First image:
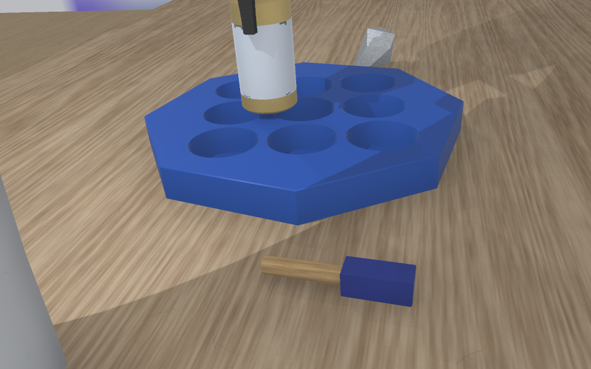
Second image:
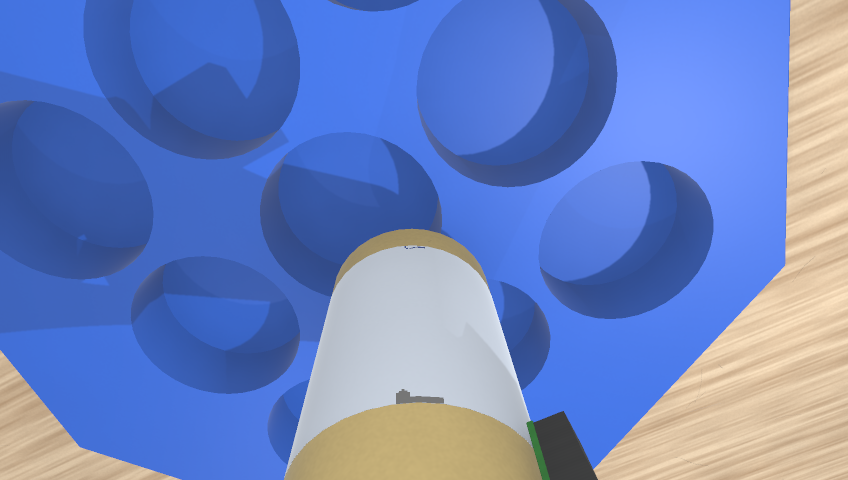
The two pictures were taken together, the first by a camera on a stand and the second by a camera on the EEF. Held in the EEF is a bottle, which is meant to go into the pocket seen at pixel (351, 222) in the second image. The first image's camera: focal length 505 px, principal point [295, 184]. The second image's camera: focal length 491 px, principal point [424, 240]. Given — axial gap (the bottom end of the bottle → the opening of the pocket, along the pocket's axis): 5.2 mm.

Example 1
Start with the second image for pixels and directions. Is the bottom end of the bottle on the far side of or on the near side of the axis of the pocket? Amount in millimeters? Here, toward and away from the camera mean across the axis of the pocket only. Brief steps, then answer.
The second image: leading end at [411, 296], pocket at [351, 222]
The first image: leading end at [270, 104], pocket at [303, 108]
Let g be the gap along the axis, d the offset away from the second image's camera, and s the offset to the right in the second image
s ≈ 19.7 mm
In the second image it looks 16.7 mm out along the axis: 0.4 g + 0.9 d - 0.16 s = 16.7
In the first image it looks 5.5 mm out along the axis: 0.93 g + 0.28 d - 0.24 s = 5.5
Solving: g = 5.0 mm, d = 19.8 mm
Answer: 19.8 mm to the far side
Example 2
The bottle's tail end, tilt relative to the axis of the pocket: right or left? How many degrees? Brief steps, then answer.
Leading end at [411, 296]
50 mm back along its center line: [414, 421]
If it were straight, that would be at [412, 421]
The difference has a component of 1.8 px right
At about 4.8 px/mm, that's 1.8 / 4.8 = 0.4 mm
Its tail end leans asin(0.4 / 50) = 0° that way
Answer: 0 degrees
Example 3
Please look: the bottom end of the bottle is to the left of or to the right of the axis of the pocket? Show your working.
Leading end at [411, 296], pocket at [351, 222]
Gap along the axis ≈ 5.2 mm
Pushed straight in, it lands at [411, 287]
Its miss has a component of 65.8 px right
Scale that way ≈ 3.35 px/mm
Offset = 65.8 / 3.35 = 19.6 mm
Answer: Right
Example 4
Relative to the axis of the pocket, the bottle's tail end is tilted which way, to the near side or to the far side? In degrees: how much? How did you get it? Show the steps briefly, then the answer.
Leading end at [411, 296]
50 mm back along its center line: [414, 421]
If it were straight, that would be at [412, 421]
The difference has a component of 0.8 px to the near side
At about 3.67 px/mm, that's 0.8 / 3.67 = 0.2 mm
Its tail end leans asin(0.2 / 50) = 0° that way
Answer: 0 degrees
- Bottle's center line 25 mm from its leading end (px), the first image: [267, 75]
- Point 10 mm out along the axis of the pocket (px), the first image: [303, 97]
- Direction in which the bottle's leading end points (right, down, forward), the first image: [0.07, 0.86, 0.51]
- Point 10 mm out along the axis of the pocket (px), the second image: [348, 236]
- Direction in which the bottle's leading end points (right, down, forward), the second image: [-0.04, -0.41, 0.91]
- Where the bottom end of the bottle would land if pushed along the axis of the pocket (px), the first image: [270, 110]
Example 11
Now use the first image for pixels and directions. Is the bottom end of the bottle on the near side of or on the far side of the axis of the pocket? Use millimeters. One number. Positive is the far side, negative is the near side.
2.8
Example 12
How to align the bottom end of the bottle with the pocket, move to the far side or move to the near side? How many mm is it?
2.8 mm to the near side
